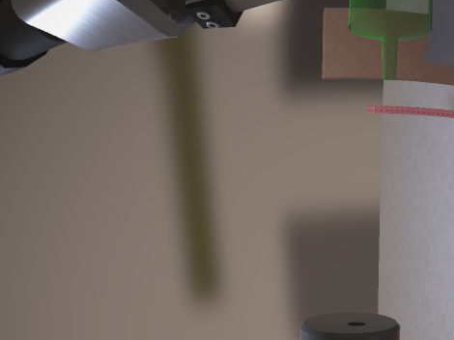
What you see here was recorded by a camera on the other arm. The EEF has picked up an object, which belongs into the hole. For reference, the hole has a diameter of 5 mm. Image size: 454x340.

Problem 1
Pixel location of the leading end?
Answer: (389, 78)
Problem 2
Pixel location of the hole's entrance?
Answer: (356, 324)
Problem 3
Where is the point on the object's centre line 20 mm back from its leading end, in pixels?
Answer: (390, 18)
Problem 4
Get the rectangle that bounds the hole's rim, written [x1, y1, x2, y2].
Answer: [347, 321, 365, 326]
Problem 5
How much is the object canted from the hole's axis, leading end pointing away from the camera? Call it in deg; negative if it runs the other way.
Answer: +14
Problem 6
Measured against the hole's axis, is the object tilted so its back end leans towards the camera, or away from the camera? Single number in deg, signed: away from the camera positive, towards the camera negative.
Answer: -14
